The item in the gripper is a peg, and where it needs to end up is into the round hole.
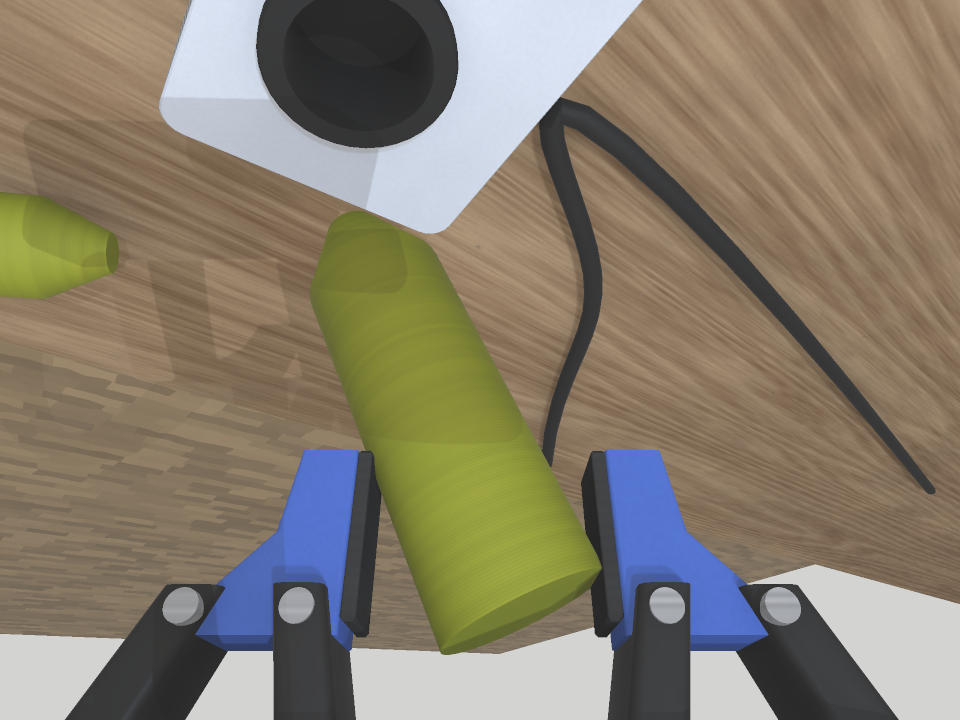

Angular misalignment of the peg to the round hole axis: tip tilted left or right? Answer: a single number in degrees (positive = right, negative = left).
-18

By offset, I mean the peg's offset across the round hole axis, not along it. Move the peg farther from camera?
No

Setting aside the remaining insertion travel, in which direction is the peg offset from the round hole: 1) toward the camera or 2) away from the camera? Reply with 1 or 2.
2
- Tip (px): (352, 230)
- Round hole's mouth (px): (360, 67)
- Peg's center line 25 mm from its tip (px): (392, 318)
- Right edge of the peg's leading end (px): (376, 226)
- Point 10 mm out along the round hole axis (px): (360, 101)
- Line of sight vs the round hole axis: 32°
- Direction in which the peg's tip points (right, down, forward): [-0.40, -0.77, 0.50]
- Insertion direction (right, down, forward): [-0.10, -0.83, 0.55]
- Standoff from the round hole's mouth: 9.4 mm
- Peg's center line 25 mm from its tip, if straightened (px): (350, 326)
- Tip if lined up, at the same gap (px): (360, 99)
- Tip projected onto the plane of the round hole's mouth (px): (352, 199)
